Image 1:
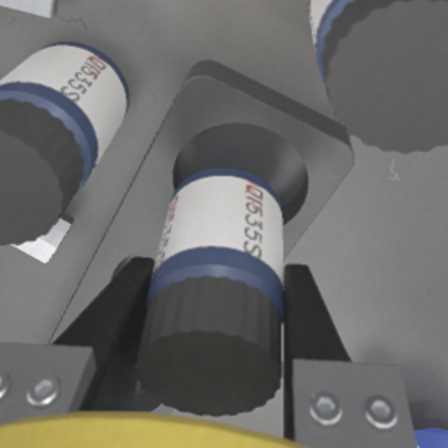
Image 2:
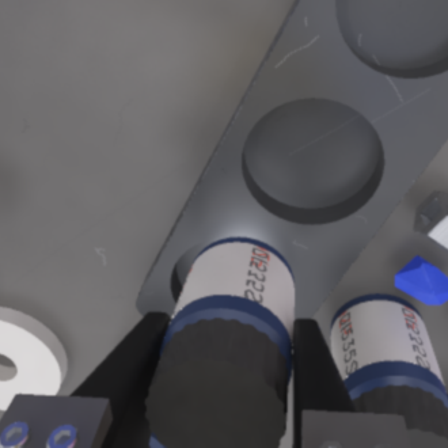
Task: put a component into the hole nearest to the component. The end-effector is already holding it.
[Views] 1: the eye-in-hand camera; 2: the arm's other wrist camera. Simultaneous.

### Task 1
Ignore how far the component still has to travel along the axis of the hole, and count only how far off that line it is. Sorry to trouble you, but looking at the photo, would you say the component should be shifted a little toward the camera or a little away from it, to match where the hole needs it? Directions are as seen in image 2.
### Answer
away
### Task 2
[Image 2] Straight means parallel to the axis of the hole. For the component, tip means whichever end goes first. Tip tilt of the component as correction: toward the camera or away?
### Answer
As correction, the tip should be tilted 5° toward the camera.
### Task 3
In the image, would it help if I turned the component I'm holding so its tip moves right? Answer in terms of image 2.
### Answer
No
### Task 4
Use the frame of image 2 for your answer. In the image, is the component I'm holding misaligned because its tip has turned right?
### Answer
Yes
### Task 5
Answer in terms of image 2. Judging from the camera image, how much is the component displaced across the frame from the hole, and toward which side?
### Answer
2.8 mm toward the right
